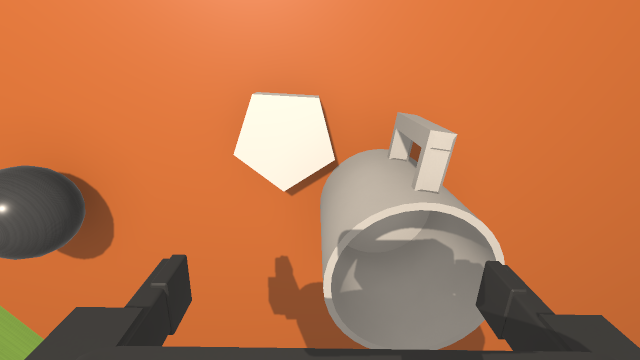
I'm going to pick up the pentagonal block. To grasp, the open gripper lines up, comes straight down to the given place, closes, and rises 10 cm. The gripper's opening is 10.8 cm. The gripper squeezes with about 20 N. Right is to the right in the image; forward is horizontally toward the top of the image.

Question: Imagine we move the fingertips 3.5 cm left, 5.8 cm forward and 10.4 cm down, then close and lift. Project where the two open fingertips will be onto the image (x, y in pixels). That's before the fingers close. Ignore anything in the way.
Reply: [181, 93] and [357, 98]

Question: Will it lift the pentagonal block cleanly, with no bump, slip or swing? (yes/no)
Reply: yes

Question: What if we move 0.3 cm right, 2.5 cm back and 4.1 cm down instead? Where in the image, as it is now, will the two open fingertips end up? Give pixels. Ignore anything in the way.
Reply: [231, 270] and [439, 274]

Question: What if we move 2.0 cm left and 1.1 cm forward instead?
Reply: [128, 253] and [429, 259]

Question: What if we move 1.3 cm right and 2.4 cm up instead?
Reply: [202, 327] and [558, 332]

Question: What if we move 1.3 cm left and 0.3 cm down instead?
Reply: [158, 274] and [443, 279]
